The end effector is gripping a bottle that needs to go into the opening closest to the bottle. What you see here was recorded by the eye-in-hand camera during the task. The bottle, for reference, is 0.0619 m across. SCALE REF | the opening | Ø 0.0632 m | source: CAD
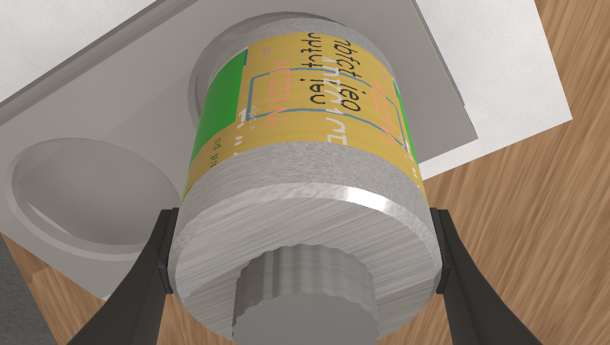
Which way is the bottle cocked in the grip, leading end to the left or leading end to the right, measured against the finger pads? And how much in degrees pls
left, 1°
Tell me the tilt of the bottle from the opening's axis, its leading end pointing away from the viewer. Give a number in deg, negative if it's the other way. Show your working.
If it were straight, the bottle would be seen about 34° from end-on
It's seen about 35° from end-on
Its rear end leans 35 - 34 = 1° away from the viewer, so its leading end points toward the viewer
Answer: -1
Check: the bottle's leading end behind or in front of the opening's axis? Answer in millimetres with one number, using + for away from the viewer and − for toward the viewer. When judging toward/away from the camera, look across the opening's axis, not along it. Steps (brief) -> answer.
Leading end at (302, 103), opening at (290, 107)
Gap along the axis ≈ 0.4 mm
Pushed straight in, it lands at (302, 102)
Its miss has a component of 5.0 px toward the viewer
Scale that way ≈ 2.52 px/mm
Offset = 5.0 / 2.52 = 2.0 mm
Answer: -2.0
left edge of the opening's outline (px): (194, 106)
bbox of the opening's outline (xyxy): [193, 18, 385, 177]
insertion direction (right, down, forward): [0.00, -0.67, 0.75]
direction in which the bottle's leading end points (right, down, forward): [-0.01, -0.67, 0.74]
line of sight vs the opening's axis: 35°
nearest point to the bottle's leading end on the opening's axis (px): (290, 108)
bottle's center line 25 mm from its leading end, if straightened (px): (302, 152)
